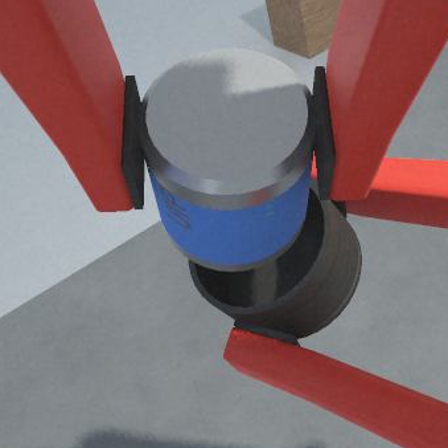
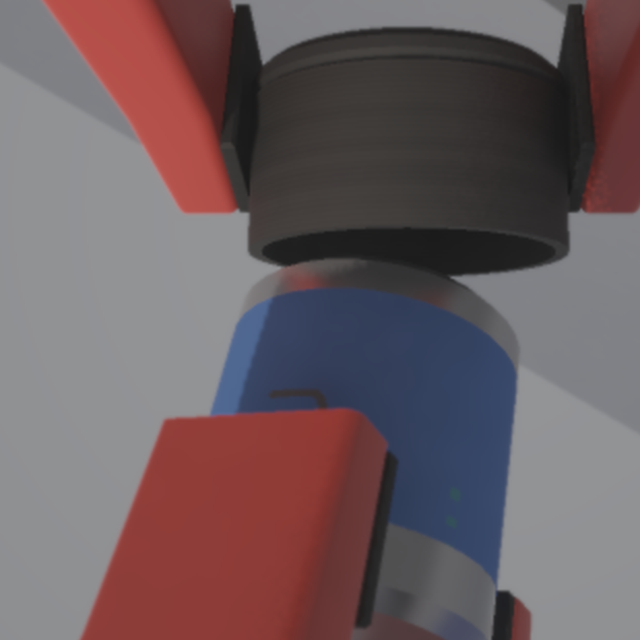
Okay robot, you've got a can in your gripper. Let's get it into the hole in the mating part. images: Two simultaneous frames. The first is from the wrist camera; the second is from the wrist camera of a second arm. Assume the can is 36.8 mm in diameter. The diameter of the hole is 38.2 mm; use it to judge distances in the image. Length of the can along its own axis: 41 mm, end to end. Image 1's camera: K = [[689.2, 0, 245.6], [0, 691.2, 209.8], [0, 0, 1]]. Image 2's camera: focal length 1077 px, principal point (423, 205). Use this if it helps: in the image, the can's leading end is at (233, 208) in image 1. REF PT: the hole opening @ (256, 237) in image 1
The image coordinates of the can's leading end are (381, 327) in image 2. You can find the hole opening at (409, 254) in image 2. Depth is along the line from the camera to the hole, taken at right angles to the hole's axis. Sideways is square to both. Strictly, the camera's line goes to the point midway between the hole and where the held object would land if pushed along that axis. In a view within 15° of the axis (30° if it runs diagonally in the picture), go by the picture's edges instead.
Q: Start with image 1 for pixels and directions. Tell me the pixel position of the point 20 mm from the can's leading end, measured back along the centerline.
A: (230, 165)
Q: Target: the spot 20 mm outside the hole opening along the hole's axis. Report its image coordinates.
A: (218, 202)
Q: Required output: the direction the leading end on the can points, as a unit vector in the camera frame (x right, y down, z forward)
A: [0.02, 0.48, 0.88]
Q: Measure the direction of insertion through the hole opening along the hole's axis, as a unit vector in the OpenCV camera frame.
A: [0.47, 0.44, 0.77]
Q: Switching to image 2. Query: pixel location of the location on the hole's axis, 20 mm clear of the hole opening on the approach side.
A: (408, 410)
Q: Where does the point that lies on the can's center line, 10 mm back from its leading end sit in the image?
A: (368, 395)
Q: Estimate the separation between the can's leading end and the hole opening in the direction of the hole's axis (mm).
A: 9.2 mm
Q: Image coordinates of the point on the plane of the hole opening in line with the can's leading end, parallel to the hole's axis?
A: (382, 258)
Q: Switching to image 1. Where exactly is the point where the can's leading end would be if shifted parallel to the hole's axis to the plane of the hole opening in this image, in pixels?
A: (250, 223)
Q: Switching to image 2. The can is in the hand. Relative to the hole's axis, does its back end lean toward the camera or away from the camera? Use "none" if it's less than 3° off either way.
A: Toward
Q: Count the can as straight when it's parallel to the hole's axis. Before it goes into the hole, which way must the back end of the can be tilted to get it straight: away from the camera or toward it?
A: The back end must be tilted 25° away from the camera.
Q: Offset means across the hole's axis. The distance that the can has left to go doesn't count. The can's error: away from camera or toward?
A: Away from the camera.
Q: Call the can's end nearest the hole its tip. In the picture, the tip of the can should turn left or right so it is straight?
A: left
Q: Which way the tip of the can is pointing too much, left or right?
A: It points too much to the right.
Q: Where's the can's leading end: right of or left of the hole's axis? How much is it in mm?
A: Left, 3.5 mm
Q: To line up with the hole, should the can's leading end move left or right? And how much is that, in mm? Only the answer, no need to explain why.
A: Right, 3.5 mm
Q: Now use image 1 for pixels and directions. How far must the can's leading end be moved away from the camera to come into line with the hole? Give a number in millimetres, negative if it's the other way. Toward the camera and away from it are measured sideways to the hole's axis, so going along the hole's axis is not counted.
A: -4.6
